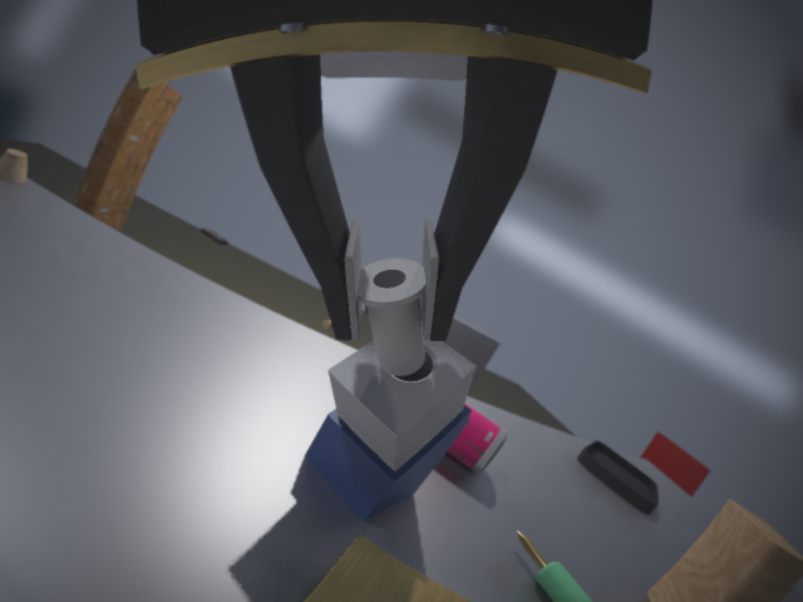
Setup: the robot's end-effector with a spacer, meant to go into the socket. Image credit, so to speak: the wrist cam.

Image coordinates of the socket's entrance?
(410, 361)
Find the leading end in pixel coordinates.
(401, 358)
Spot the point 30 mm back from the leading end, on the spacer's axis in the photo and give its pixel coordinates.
(390, 283)
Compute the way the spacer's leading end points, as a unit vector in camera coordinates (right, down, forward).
[0.12, 0.79, 0.60]
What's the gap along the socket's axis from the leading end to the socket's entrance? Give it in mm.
2.2 mm
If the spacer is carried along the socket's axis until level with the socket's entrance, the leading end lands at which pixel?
(401, 362)
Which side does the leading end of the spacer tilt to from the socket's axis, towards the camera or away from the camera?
towards
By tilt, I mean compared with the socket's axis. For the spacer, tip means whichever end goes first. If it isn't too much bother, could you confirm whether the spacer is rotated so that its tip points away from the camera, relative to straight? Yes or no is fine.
No
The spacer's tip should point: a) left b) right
a
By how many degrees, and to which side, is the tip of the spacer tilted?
8° to the right
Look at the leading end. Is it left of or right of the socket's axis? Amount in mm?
left, 2.9 mm
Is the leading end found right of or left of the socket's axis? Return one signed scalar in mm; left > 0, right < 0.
+2.9
